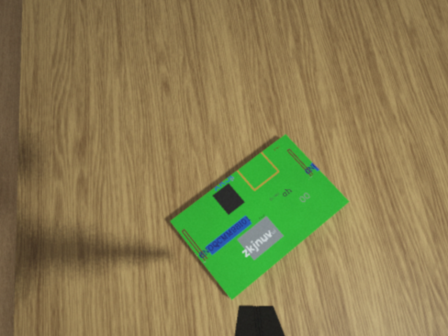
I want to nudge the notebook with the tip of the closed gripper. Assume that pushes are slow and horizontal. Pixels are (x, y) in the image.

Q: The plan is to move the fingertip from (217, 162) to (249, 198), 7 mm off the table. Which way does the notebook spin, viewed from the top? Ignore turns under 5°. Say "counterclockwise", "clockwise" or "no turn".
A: no turn
